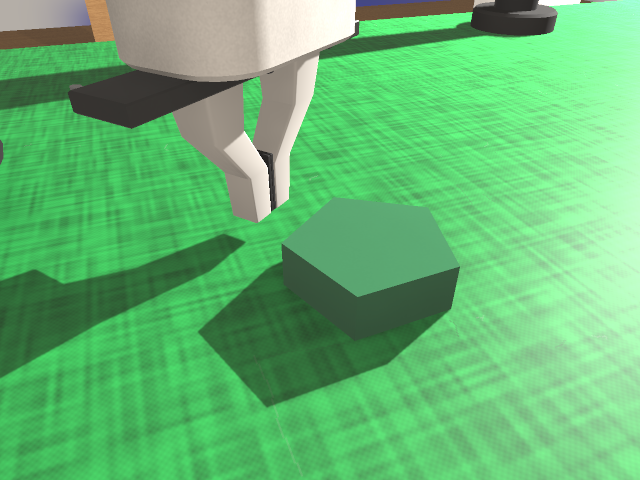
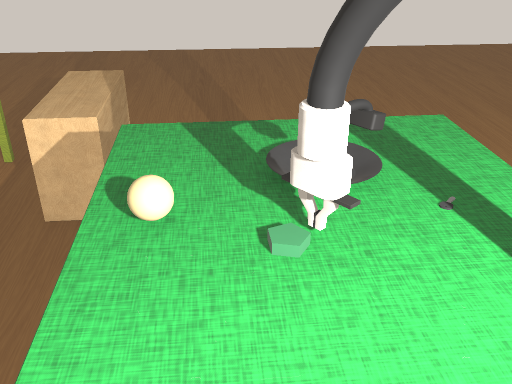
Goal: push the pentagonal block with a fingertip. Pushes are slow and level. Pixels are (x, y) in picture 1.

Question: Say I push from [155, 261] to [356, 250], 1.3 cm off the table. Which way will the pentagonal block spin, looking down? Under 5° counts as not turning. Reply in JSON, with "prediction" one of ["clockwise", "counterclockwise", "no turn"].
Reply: {"prediction": "no turn"}
